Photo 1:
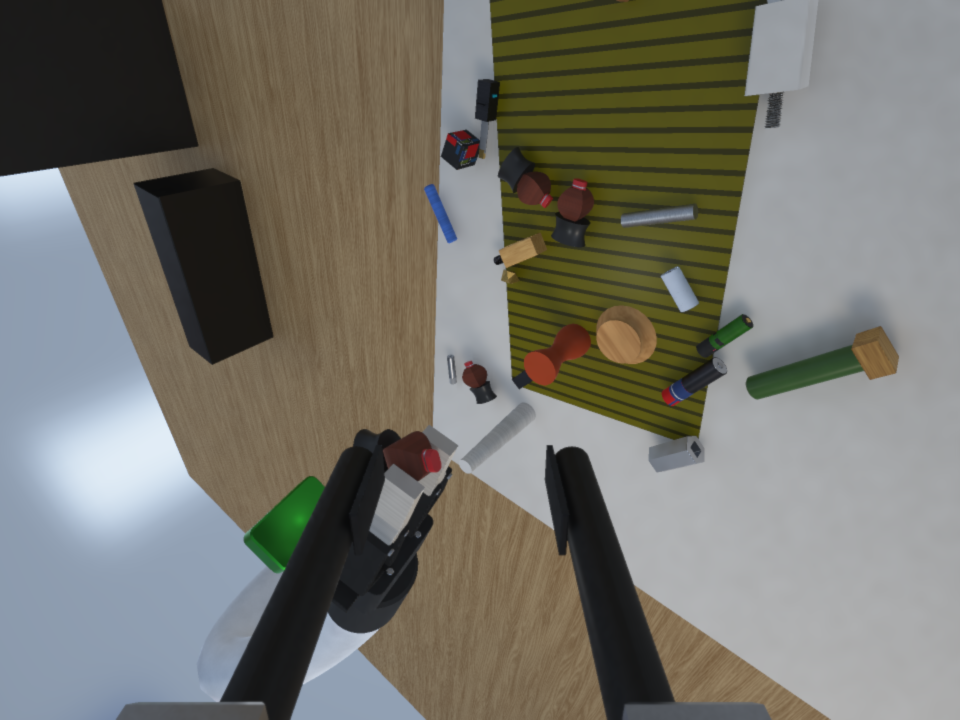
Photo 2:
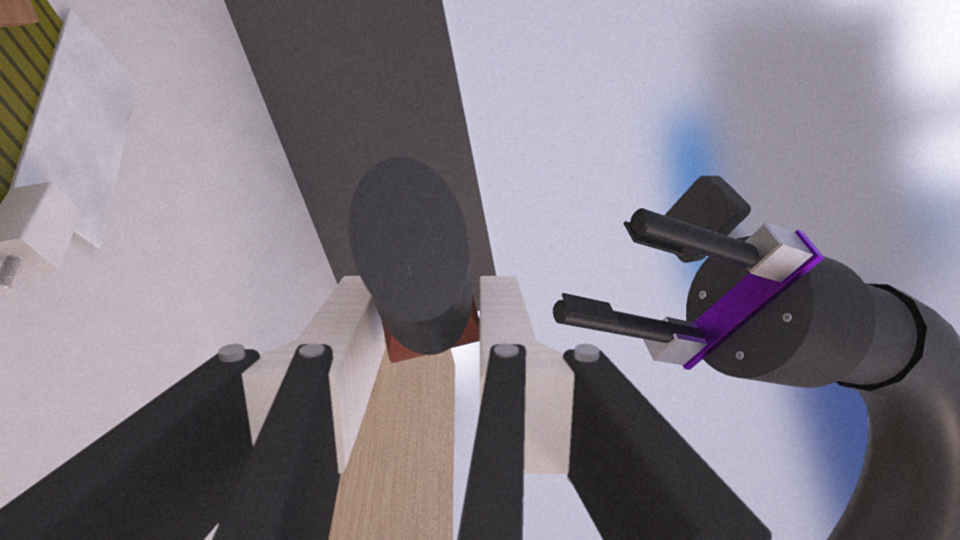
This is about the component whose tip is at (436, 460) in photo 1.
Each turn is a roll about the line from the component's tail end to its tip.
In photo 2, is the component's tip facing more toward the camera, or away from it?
Away
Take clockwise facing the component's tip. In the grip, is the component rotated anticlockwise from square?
No
